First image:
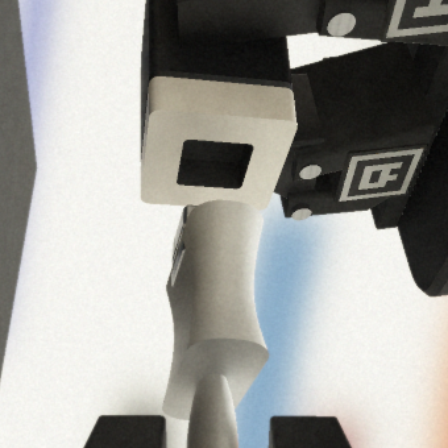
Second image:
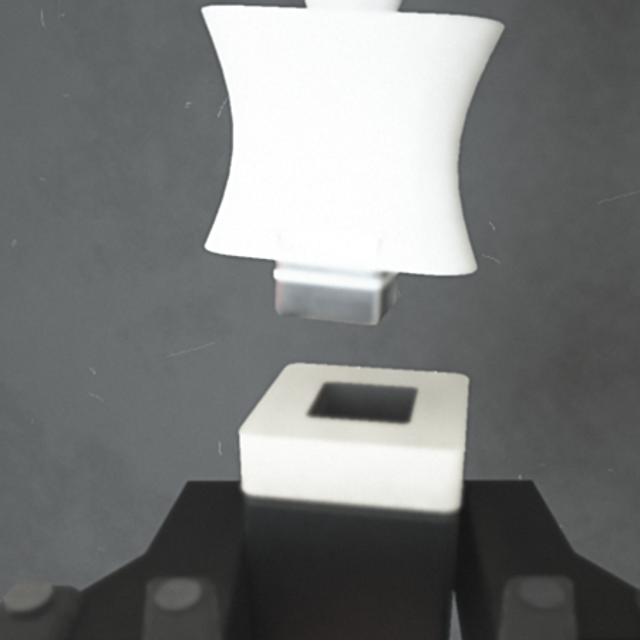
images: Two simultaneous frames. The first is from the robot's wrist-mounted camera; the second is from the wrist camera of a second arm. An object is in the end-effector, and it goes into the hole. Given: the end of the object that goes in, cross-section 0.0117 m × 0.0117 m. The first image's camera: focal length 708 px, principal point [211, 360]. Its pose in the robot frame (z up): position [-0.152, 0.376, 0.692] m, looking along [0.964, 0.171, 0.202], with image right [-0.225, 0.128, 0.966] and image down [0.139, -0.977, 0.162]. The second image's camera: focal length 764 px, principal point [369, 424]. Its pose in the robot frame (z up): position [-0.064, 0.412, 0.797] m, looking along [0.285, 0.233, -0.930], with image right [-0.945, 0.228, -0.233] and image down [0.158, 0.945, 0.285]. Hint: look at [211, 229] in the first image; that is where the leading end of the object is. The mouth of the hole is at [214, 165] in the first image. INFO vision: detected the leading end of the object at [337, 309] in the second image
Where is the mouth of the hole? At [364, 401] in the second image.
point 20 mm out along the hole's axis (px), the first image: [219, 263]
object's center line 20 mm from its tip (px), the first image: [211, 330]
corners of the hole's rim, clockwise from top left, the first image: [183, 138], [254, 144], [241, 189], [175, 184]
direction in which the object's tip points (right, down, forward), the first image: [0.00, -0.89, 0.45]
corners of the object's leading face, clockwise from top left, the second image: [275, 314], [304, 294], [393, 304], [375, 325]
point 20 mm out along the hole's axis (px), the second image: [367, 230]
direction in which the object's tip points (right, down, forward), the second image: [-0.06, 0.93, 0.36]
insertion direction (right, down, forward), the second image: [-0.02, 0.92, 0.40]
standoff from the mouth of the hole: 11.0 mm
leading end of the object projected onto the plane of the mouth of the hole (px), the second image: [337, 398]
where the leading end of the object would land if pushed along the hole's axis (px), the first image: [208, 177]
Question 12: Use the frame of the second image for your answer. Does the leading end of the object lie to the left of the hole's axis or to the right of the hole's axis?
left
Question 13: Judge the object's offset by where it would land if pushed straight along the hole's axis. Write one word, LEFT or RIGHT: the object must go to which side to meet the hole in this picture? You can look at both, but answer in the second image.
RIGHT
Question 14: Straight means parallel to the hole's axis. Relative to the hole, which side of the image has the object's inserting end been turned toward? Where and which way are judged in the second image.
Left
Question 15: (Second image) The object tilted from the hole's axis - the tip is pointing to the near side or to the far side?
near side
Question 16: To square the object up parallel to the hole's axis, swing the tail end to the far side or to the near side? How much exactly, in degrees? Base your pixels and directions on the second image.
2° to the near side
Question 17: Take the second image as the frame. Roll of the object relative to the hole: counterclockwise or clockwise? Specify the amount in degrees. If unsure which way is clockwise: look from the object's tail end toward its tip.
4° clockwise
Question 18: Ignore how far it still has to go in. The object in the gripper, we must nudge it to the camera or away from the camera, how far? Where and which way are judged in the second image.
To the camera, 1.0 mm.
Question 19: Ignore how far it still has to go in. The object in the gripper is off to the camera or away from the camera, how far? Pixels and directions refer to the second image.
Away from the camera, 1.0 mm.
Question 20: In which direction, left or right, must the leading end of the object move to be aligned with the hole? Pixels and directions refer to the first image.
right
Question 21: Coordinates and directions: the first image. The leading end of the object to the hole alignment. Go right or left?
right
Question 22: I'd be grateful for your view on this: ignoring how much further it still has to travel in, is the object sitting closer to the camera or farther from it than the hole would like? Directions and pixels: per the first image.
farther
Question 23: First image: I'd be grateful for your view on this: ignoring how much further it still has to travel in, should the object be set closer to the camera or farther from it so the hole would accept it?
closer
